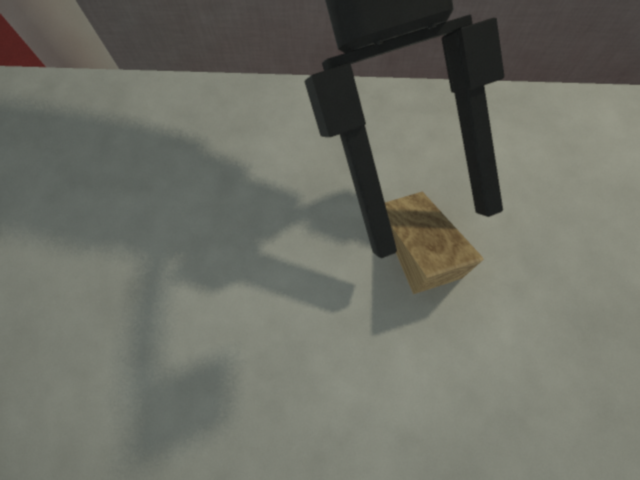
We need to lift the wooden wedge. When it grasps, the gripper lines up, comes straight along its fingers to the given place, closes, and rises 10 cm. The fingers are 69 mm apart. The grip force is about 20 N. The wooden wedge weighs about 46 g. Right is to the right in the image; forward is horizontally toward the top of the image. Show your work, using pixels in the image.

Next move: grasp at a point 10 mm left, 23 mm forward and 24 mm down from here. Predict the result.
Open fingertips: (373, 233) and (452, 203)
Their height above the table: 11 mm
Way in: clear.
The fingers overlap it by 8 mm from their tips.
Width at the pads: 41 mm
Once gripped, the pads press on it head-on.
Weight: about 46 g
Center of mass: (428, 246)
The pads can hold that.
Answer: It's held firmly, and lifts cleanly.
